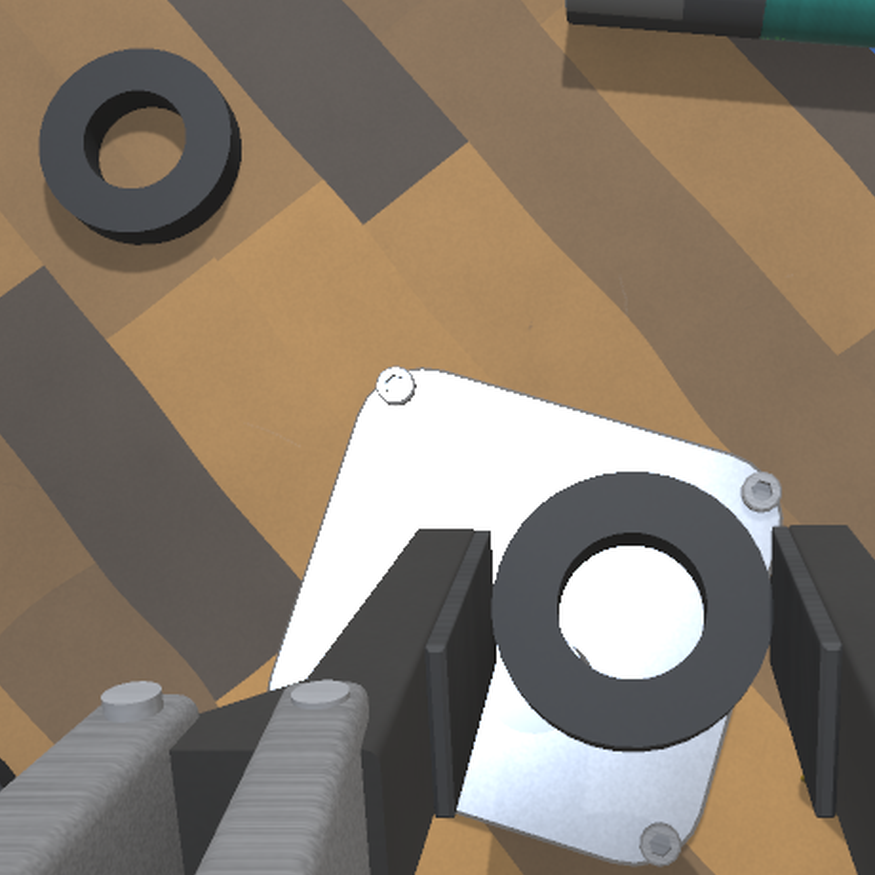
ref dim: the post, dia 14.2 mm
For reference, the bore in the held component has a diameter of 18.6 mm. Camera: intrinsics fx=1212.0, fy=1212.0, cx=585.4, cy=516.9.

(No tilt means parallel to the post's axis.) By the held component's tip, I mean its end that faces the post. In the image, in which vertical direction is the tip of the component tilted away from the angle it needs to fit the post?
Down

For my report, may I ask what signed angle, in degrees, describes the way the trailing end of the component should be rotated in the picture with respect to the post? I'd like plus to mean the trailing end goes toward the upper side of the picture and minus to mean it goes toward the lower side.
-8°

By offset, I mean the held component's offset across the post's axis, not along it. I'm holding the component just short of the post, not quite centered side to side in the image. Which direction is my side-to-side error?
Rightward.

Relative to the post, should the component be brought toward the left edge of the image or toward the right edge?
It should be brought toward the left edge.

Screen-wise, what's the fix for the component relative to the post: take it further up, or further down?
Take it further down on the screen.

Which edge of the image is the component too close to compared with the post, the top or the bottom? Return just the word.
top

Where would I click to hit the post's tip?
[533, 681]

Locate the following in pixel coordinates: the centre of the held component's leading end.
[631, 615]

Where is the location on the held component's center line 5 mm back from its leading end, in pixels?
[631, 607]

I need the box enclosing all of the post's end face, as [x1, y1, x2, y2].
[482, 629, 585, 733]

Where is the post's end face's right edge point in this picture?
[585, 681]

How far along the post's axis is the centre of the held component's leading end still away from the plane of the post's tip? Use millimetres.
Can't tell exactly from nearly end-on: about 6 to 24 mm. A look from the side would settle it.

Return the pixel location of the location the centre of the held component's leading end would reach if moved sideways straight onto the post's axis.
[527, 680]

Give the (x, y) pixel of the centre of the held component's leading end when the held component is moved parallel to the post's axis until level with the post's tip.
[631, 620]
